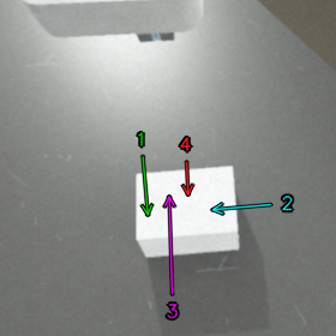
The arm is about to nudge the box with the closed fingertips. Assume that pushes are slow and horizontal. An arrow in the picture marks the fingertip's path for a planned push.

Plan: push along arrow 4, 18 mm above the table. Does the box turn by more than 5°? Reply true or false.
false
